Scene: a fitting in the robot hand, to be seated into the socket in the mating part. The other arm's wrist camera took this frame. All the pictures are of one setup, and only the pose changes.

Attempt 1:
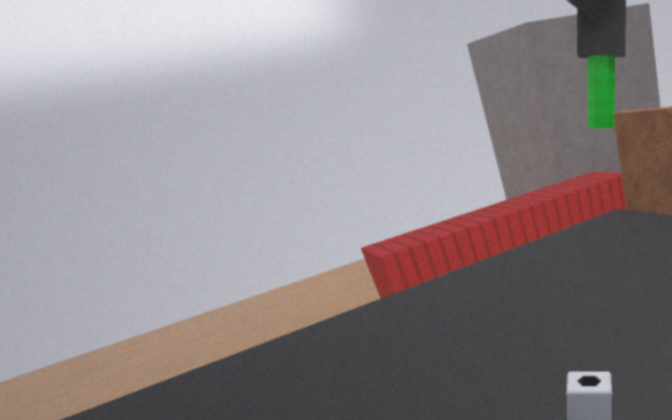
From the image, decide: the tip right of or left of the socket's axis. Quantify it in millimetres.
Right, 2.0 mm
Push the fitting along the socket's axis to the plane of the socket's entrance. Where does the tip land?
[598, 386]

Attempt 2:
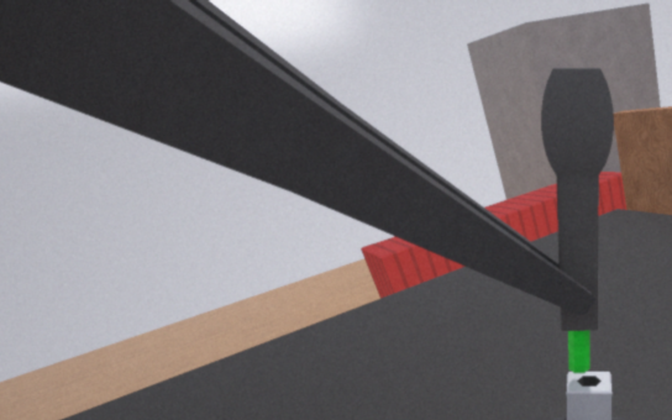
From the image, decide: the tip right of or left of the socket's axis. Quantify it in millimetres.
Left, 2.1 mm
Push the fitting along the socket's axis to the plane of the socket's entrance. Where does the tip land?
[579, 381]

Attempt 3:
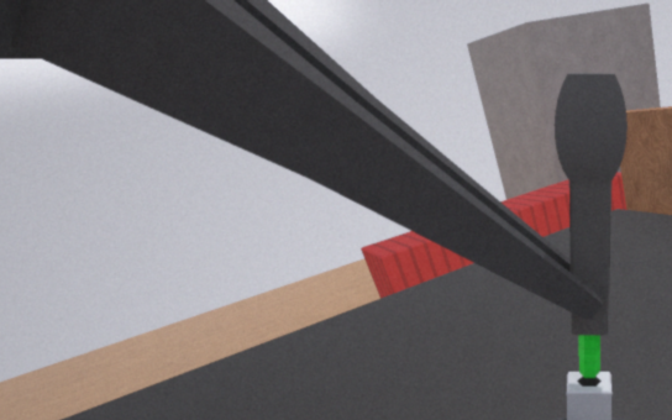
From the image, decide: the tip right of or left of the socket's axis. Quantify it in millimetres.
Right, 0.1 mm
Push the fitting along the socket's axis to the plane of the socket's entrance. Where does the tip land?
[589, 381]

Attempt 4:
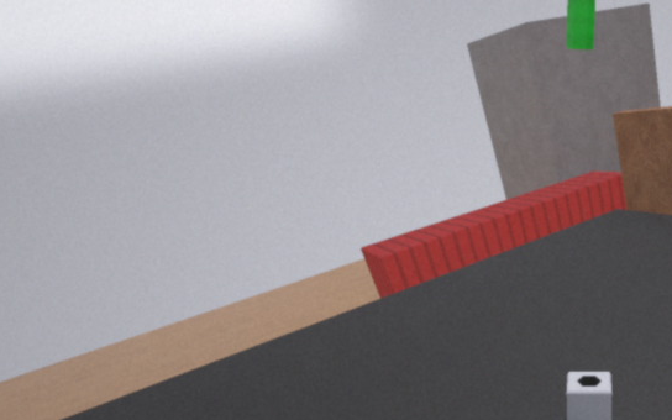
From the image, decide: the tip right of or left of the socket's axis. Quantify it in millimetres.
Left, 1.5 mm
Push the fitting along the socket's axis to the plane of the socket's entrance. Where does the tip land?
[582, 375]

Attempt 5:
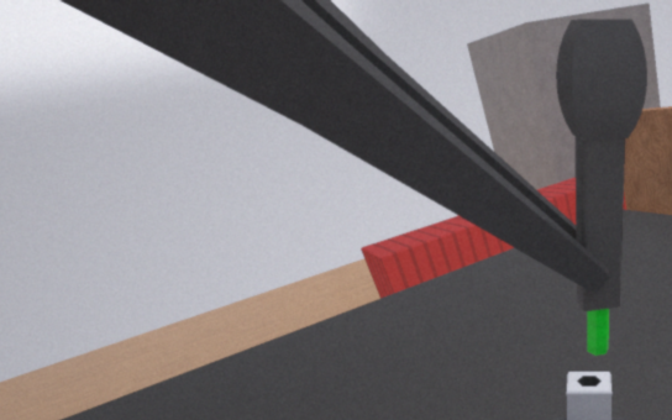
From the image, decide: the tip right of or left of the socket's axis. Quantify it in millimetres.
Right, 1.8 mm
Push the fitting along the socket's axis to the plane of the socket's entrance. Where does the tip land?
[597, 389]

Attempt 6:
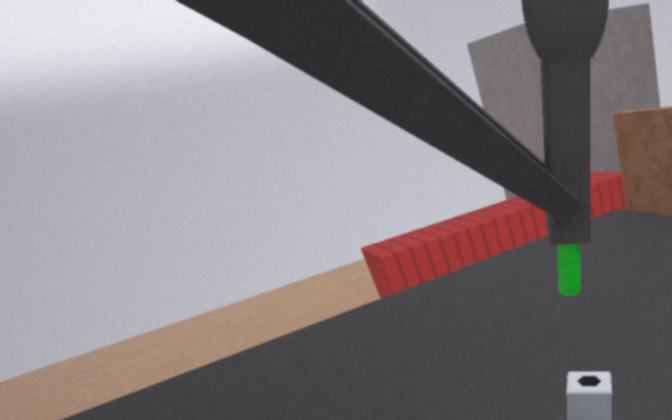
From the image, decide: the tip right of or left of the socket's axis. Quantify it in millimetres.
Left, 3.9 mm
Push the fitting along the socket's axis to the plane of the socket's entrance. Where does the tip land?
[571, 380]
